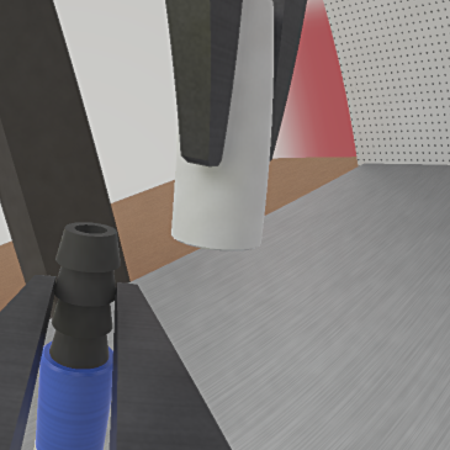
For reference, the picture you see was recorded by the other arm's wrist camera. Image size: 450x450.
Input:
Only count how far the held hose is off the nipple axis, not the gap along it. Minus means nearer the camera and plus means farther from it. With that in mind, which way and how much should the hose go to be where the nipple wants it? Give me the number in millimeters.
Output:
+8.3 mm
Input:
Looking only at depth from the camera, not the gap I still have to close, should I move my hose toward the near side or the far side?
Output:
Toward the far side.
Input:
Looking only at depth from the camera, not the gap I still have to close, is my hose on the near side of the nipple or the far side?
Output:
It's on the near side.
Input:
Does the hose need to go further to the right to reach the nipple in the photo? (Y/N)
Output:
N
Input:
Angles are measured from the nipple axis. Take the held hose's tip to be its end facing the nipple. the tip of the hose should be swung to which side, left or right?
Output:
left
